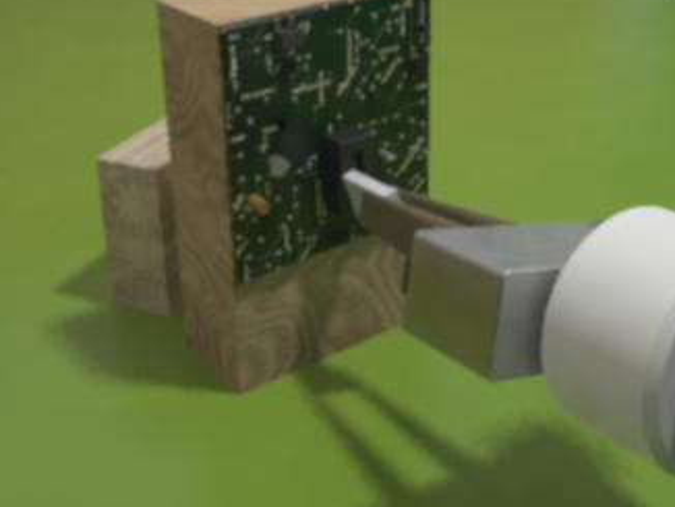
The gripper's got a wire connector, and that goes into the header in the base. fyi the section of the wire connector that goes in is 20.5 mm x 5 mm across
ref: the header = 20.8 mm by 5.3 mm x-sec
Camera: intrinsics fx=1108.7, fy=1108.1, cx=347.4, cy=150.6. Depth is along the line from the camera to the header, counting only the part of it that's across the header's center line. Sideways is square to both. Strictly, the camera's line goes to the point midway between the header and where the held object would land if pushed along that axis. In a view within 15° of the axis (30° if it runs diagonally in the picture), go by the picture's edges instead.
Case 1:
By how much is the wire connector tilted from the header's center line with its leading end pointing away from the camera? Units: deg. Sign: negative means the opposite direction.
+1

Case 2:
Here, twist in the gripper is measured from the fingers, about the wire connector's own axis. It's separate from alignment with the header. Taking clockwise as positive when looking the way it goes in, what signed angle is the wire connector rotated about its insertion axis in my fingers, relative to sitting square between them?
-32°

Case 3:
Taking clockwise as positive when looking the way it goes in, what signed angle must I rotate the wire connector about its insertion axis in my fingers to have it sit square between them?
32°

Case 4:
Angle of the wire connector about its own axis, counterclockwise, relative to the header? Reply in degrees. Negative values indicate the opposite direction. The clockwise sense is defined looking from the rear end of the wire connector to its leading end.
+18

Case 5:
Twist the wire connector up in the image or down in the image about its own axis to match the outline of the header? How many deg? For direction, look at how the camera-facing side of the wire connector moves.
up, 18 degrees

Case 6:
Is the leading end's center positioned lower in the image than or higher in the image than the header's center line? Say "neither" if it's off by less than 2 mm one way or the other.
lower

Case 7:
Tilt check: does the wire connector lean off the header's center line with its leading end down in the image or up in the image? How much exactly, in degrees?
down, 1 degree
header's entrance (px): [357, 175]
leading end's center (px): [354, 193]
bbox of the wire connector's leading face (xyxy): [342, 169, 365, 217]
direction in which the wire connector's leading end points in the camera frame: [-0.61, -0.28, 0.75]
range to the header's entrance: 43.8 cm
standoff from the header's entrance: 0 mm
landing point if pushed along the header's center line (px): [353, 193]
